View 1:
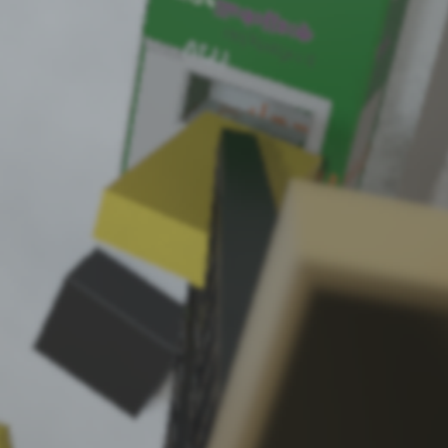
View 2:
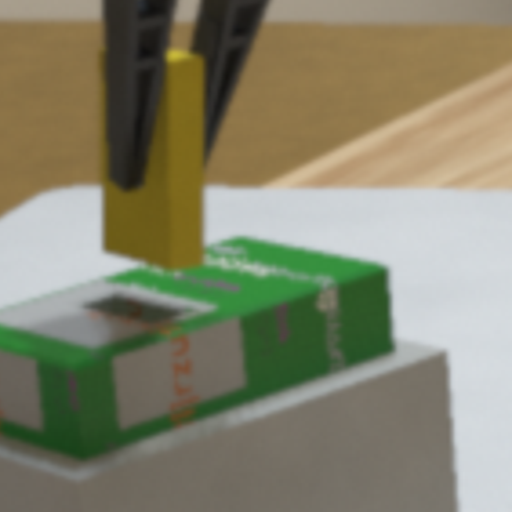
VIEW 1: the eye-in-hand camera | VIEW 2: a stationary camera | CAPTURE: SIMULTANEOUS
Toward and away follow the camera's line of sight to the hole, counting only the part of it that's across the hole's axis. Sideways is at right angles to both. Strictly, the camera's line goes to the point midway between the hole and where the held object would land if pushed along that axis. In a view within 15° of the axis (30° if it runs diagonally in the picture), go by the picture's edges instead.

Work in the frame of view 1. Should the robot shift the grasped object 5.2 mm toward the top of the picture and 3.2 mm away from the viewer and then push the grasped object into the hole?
Not yet. Swing the grasped object's tail end 5° away from the viewer, pivoting on its tip. Turn it 3° anticlockwise, as seen from its tail end. Then make that move, and guide it straight in.

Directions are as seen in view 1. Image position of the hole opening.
[242, 120]

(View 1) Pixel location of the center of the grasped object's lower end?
[256, 154]

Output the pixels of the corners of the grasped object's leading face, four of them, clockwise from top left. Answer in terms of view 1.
[206, 109], [321, 156], [307, 199], [194, 152]

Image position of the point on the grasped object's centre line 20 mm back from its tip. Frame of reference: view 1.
[207, 200]

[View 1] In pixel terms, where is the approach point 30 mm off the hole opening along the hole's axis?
[160, 198]

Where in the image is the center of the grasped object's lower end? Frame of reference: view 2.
[152, 258]

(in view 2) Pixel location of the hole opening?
[132, 306]

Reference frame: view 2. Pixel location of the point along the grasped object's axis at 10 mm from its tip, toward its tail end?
[151, 200]

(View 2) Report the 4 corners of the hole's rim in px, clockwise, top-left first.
[72, 303], [114, 290], [194, 309], [152, 323]

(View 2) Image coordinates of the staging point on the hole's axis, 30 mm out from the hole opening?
[116, 135]

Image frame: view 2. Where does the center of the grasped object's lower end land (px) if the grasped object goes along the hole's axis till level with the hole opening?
[157, 311]

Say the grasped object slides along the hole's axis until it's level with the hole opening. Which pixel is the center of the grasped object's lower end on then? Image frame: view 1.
[278, 131]
